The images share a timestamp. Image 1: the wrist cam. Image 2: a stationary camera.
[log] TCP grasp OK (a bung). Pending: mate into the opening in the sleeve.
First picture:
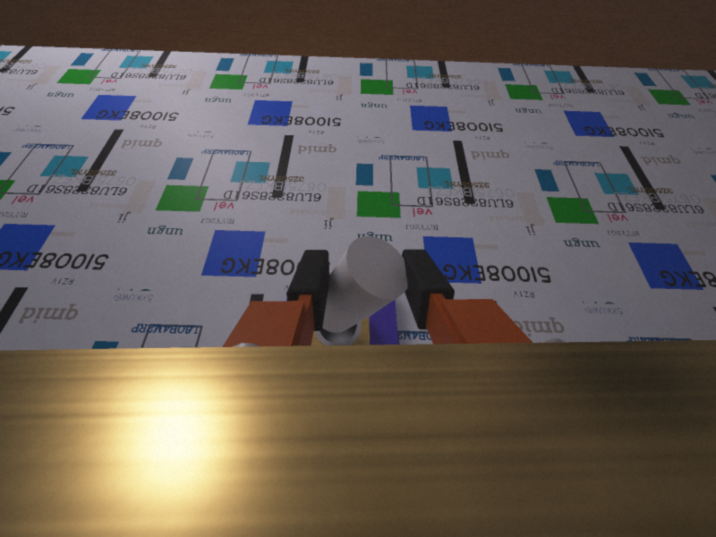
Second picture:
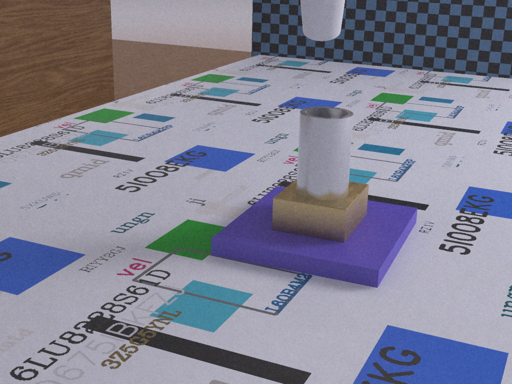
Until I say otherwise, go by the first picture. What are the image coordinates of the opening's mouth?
[337, 323]

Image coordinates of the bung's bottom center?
[333, 311]

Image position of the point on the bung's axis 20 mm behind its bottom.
[352, 293]

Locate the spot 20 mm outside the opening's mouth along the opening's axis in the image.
[336, 315]

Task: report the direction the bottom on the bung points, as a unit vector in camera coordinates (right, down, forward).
[-0.44, 0.49, 0.75]

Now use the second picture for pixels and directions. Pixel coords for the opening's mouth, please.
[326, 112]

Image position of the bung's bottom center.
[321, 30]

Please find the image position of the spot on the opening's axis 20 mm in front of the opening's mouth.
[328, 76]

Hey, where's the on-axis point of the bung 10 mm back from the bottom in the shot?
[322, 14]

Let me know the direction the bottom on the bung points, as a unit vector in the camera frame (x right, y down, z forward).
[0.04, 0.71, 0.70]

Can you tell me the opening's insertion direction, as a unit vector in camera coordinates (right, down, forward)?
[-0.02, 0.94, 0.33]

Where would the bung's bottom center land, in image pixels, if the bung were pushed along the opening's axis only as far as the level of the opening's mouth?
[317, 111]

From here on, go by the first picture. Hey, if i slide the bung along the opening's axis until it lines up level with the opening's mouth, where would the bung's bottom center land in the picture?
[338, 332]

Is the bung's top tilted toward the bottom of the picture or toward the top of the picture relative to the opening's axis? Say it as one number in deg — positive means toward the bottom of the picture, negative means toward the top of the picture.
-7

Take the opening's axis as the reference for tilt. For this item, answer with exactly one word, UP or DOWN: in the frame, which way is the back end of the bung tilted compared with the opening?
UP

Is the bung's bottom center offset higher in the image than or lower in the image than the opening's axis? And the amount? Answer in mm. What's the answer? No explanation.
5 mm lower

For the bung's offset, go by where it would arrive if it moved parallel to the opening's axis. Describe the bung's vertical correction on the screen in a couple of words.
Move it up

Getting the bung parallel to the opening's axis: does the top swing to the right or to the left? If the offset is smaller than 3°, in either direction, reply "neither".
Left

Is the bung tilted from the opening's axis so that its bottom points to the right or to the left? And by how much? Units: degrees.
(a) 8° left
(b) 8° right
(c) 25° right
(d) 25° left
d
